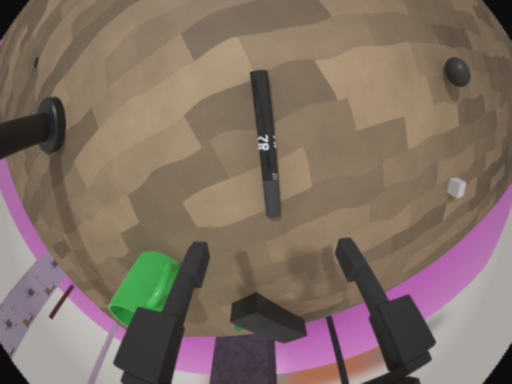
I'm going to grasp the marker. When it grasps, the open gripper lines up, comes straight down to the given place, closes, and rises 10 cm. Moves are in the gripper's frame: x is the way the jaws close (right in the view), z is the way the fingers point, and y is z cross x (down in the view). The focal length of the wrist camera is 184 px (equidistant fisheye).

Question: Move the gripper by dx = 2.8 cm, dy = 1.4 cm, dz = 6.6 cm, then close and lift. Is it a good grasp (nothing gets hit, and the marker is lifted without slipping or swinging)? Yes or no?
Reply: No
